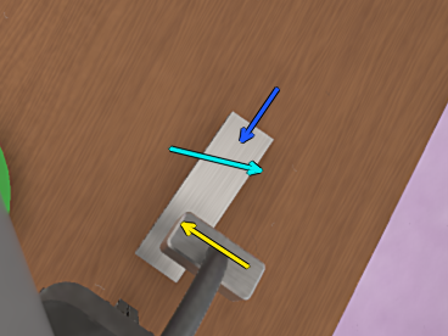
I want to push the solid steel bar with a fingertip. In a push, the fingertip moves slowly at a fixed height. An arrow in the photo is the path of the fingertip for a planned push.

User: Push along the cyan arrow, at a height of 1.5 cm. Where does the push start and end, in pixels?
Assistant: From (171, 148) to (259, 170)

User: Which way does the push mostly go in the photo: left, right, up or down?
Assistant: right

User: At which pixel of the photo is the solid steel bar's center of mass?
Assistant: (203, 195)

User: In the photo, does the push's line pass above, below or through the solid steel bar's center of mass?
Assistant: Above it

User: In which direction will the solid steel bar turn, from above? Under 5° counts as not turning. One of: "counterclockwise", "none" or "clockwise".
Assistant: clockwise
